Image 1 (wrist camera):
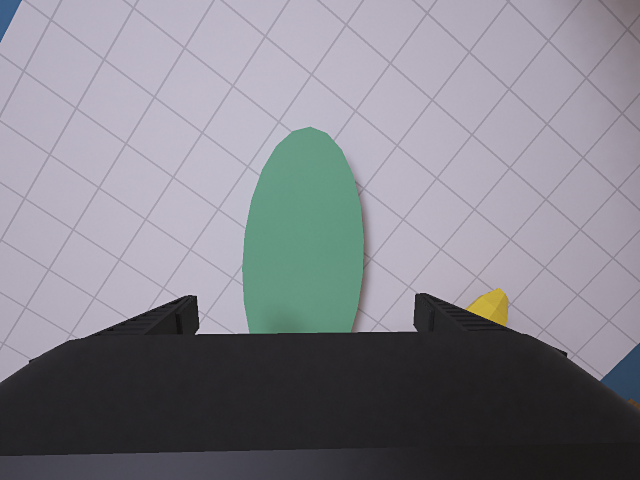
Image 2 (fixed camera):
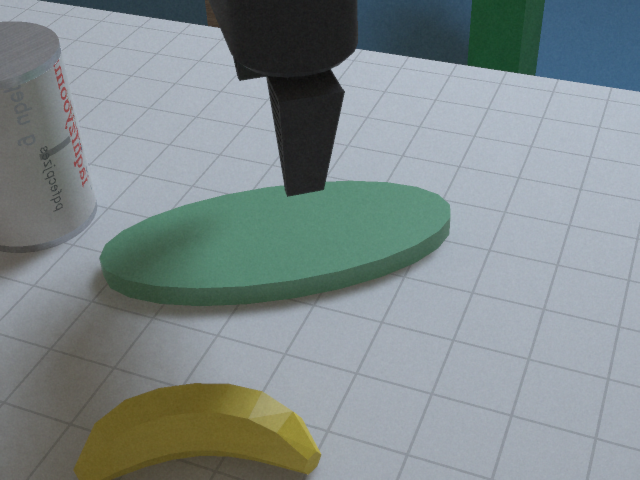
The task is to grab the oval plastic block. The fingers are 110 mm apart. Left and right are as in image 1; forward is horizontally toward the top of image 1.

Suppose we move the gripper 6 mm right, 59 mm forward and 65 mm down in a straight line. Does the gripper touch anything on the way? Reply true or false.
false
